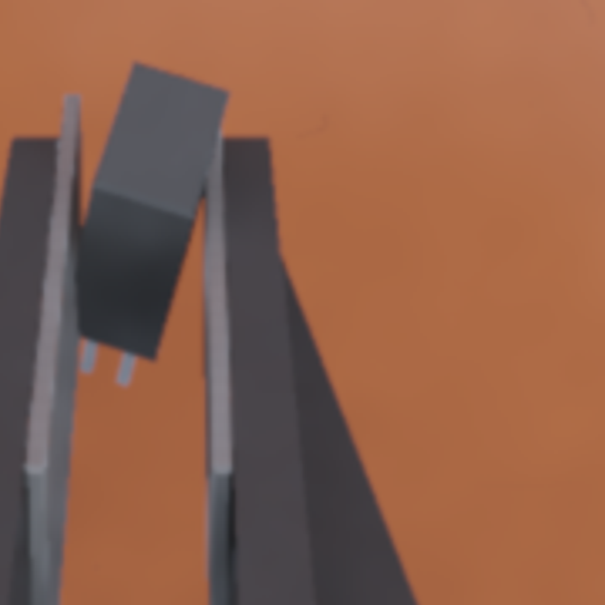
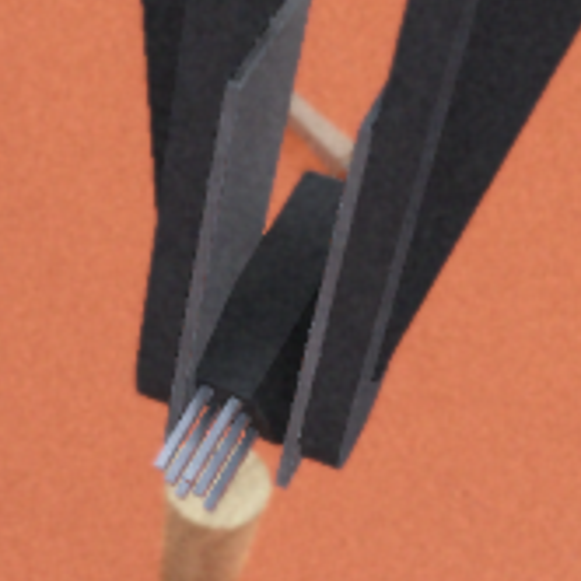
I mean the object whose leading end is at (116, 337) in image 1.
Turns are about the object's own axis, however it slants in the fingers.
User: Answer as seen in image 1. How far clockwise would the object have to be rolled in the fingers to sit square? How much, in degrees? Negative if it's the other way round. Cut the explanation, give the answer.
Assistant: -15
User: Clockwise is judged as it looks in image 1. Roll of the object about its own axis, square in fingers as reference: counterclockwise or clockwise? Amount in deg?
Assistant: clockwise, 15°
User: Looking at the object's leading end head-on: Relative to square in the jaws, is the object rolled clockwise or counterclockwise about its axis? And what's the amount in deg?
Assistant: counterclockwise, 15°
